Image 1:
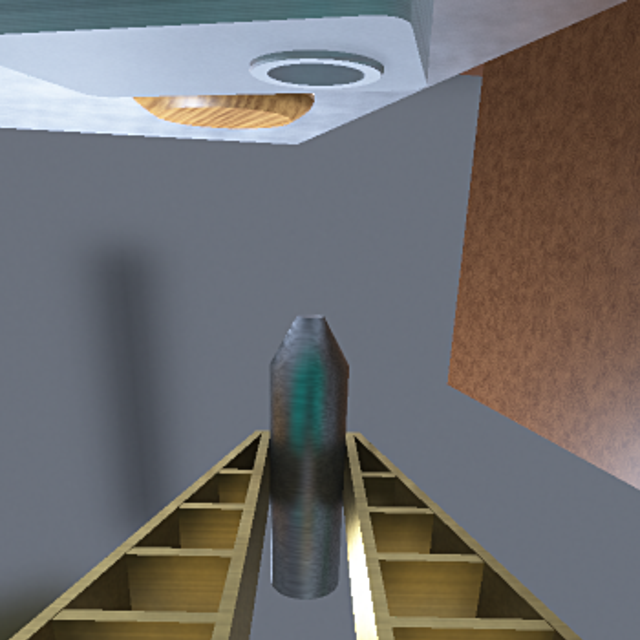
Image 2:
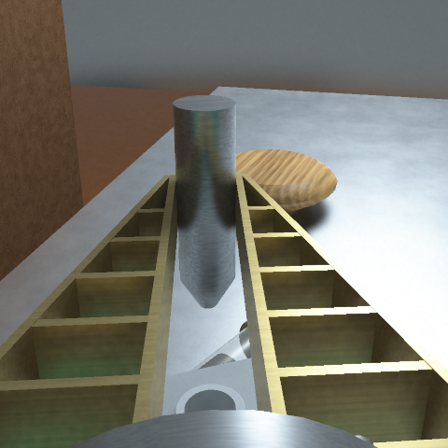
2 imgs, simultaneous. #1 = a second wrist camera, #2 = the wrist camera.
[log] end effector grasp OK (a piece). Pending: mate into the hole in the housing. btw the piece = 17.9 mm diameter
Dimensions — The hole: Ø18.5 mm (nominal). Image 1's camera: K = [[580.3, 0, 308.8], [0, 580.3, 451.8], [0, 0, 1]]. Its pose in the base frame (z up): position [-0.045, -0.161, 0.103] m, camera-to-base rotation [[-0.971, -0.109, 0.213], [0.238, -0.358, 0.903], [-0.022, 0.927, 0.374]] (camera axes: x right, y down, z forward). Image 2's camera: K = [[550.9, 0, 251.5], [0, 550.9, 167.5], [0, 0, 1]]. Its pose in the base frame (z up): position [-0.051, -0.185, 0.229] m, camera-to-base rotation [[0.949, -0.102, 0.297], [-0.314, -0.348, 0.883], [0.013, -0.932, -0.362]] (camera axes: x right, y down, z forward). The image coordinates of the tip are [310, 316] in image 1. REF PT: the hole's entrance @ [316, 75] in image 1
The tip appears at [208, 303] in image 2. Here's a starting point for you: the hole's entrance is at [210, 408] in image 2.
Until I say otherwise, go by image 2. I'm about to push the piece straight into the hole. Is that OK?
Yes. It's lined up and straight, so slide it straight in.
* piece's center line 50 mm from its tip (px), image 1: [306, 519]
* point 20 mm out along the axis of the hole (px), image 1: [313, 191]
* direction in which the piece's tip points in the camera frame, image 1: [0.02, -0.93, -0.37]
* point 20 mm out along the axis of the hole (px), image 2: [209, 363]
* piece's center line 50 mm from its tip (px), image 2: [205, 160]
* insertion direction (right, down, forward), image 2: [-0.01, 0.93, 0.36]
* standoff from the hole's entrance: 45 mm
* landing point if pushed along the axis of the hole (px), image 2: [210, 408]
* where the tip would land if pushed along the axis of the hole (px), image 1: [316, 75]
